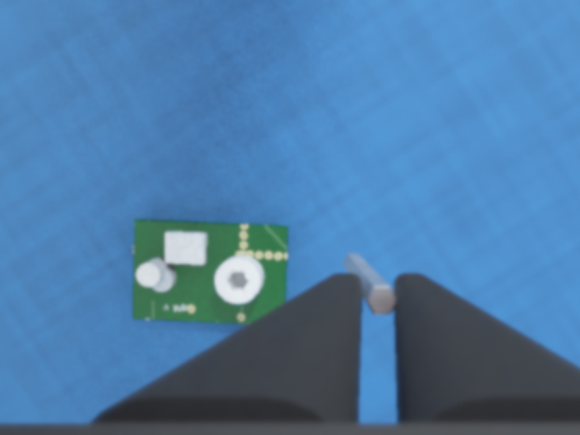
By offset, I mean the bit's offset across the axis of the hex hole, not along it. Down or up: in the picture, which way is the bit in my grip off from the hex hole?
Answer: up
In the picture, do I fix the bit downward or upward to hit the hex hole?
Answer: Fix it downward in the picture.
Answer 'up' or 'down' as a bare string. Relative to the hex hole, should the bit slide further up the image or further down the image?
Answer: down
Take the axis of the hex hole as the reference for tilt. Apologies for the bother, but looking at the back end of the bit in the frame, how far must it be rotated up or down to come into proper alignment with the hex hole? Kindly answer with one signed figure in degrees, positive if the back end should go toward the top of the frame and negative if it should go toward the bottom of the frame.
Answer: -5°
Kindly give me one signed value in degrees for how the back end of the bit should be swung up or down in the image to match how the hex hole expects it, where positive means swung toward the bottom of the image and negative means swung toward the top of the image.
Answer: +5°
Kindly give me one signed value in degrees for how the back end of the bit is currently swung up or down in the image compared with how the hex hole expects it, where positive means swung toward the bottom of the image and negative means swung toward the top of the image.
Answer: -5°
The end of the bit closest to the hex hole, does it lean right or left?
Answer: It leans left.
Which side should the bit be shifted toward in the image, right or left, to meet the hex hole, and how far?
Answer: Left, 27.7 mm
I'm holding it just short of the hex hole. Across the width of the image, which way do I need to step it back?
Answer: To the left.
